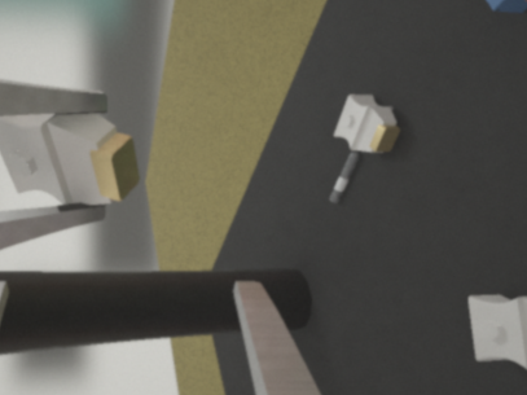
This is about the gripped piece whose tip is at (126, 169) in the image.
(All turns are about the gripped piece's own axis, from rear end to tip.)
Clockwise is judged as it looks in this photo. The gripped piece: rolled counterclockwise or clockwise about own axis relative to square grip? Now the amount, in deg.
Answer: Counterclockwise, 20°
